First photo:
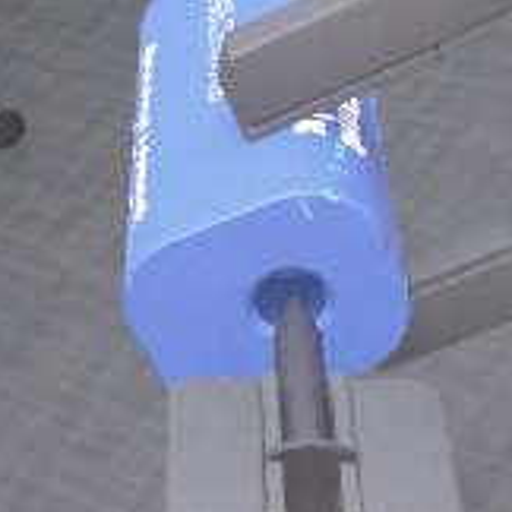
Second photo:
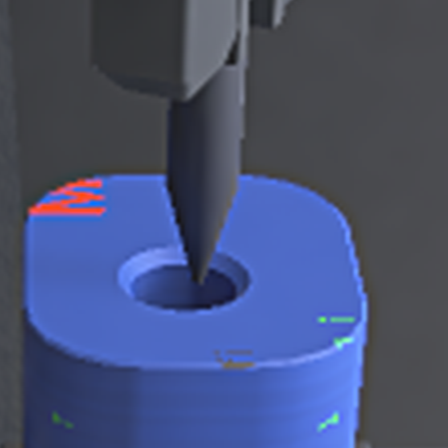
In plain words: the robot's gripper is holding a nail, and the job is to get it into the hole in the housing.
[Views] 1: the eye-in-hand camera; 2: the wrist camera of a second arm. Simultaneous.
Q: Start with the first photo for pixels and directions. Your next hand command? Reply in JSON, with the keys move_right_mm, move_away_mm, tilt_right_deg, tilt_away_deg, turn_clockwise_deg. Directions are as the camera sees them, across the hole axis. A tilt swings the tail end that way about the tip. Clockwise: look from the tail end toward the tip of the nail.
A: {"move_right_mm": -0.4, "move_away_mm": 0.9, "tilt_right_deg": 0, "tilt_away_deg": 0, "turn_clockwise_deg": 0}
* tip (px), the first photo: [294, 296]
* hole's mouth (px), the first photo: [290, 304]
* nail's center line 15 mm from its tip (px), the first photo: [301, 396]
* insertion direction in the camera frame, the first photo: [0.02, -0.61, 0.79]
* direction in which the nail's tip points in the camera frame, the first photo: [0.02, -0.61, 0.79]
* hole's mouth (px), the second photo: [184, 278]
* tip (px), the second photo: [197, 281]
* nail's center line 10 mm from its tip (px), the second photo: [204, 128]
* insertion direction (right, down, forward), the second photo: [0.01, 0.82, 0.57]
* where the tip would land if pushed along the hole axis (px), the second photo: [197, 283]
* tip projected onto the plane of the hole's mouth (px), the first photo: [294, 295]
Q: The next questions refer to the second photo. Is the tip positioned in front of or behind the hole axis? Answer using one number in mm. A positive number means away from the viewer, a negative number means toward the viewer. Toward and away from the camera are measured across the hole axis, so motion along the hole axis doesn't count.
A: -0.6
